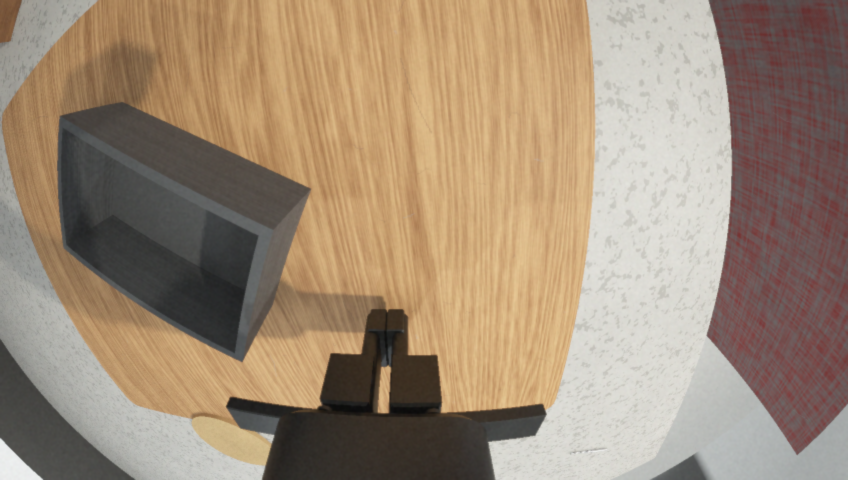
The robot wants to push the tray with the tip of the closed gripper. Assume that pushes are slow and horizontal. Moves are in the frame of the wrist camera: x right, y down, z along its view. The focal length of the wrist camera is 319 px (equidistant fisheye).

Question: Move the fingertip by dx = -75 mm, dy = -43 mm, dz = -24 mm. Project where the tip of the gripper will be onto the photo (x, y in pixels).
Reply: [218, 236]

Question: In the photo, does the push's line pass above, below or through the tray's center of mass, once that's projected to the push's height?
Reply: Through it

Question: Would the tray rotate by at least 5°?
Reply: No.
